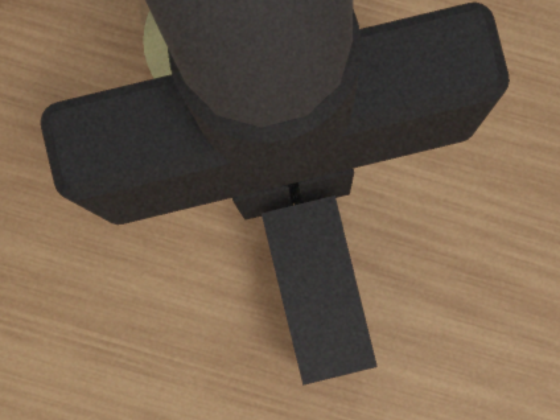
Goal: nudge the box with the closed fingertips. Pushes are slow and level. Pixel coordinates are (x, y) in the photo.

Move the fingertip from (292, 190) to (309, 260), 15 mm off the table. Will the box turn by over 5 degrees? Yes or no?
No
